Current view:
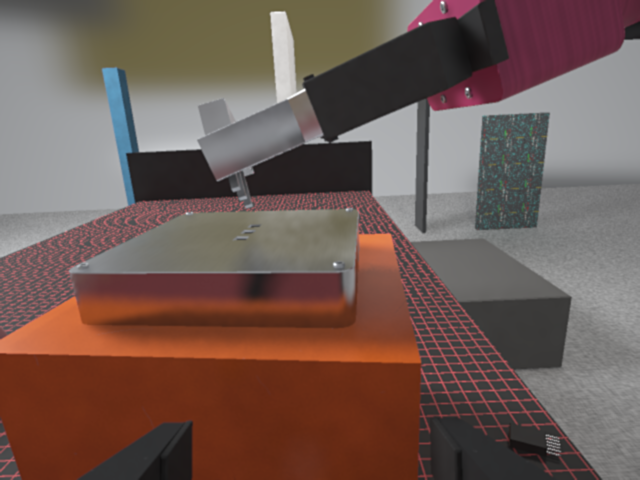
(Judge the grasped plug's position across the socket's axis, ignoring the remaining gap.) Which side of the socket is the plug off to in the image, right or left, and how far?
Left, 1 mm
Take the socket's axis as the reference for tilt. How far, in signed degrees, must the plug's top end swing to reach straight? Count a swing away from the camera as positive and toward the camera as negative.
-33°
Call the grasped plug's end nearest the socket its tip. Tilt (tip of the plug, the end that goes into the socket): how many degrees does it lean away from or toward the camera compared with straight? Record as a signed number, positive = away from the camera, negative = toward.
-33°
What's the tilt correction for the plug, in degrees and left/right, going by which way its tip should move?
8° left
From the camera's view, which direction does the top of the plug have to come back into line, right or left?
Right
